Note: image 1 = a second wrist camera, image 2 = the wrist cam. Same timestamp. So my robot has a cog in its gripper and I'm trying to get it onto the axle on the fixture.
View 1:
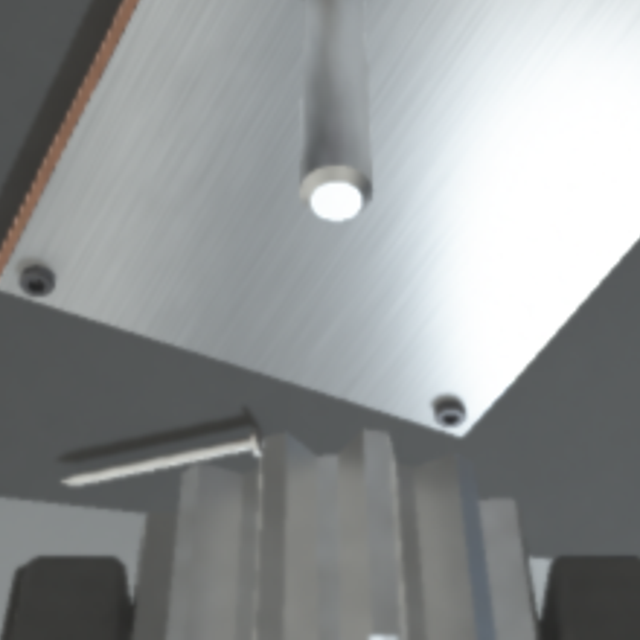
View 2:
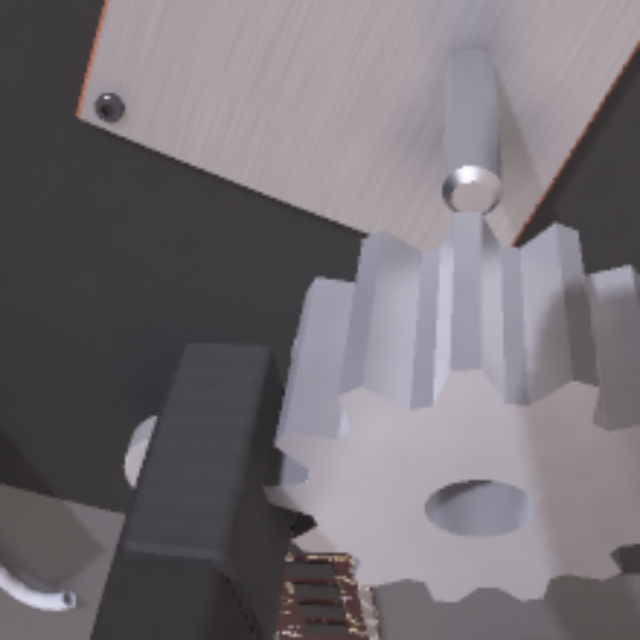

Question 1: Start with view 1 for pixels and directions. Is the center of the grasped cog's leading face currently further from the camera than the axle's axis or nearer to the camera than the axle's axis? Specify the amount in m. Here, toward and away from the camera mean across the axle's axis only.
further, 0.0074 m

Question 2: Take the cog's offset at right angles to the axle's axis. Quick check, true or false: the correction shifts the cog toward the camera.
True
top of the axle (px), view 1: (336, 201)
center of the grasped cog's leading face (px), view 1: (333, 555)
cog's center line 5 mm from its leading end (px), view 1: (334, 610)
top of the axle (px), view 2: (472, 198)
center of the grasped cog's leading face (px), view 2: (479, 356)
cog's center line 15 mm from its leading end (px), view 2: (479, 488)
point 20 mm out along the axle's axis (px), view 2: (473, 299)
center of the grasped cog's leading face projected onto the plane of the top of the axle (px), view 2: (475, 150)
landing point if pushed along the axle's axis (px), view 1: (331, 249)

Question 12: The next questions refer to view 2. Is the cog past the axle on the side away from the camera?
No

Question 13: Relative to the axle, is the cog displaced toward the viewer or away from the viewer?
Toward the viewer

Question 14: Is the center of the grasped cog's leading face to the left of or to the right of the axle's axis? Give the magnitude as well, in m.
right, 0.0005 m
